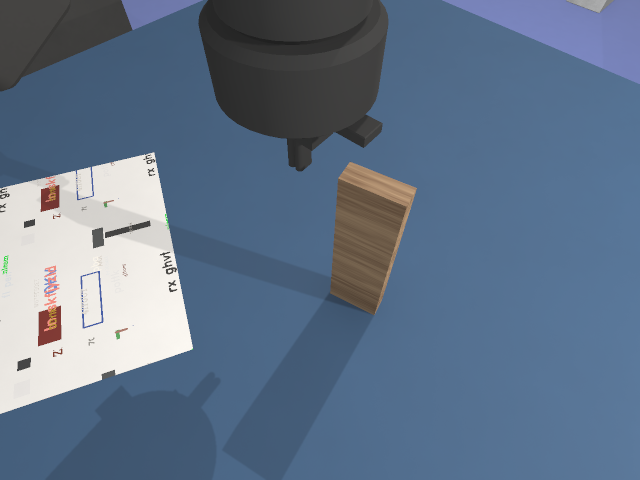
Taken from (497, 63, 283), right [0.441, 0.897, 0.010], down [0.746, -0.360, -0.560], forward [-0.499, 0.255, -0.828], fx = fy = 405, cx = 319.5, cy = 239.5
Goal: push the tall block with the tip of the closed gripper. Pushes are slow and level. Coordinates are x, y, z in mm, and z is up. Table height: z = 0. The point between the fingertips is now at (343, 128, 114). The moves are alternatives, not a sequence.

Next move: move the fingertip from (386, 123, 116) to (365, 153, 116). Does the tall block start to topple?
Yes.

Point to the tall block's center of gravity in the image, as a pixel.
(364, 251)

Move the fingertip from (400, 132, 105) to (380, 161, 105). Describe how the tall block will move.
It starts to tip over.

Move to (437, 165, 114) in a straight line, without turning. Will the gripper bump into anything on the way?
Yes

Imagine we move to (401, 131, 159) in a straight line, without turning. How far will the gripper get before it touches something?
All the way

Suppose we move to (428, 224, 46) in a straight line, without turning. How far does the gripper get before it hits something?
About 19 mm
